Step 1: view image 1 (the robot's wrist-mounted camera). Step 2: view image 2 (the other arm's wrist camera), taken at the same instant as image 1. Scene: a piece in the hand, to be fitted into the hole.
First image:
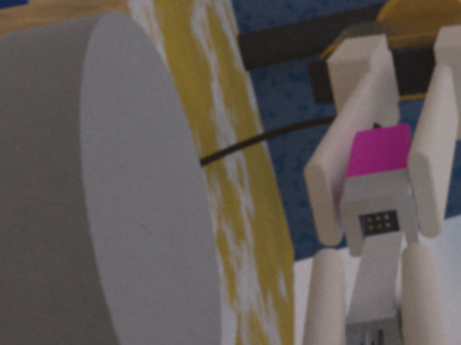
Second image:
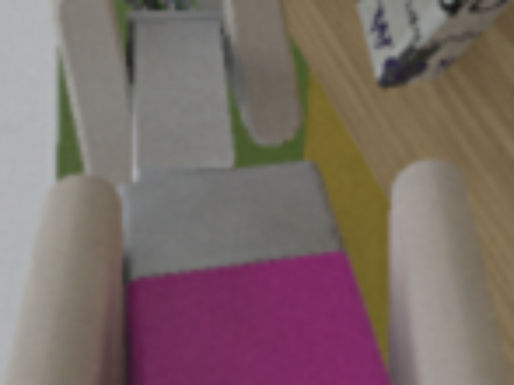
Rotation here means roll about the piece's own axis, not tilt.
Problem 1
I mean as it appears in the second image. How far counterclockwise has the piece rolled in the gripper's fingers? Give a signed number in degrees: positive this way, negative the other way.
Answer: -12
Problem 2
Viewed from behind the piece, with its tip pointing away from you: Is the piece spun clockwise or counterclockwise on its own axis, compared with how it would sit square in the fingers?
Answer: counterclockwise
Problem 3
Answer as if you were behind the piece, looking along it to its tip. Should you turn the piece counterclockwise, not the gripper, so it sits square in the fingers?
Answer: no
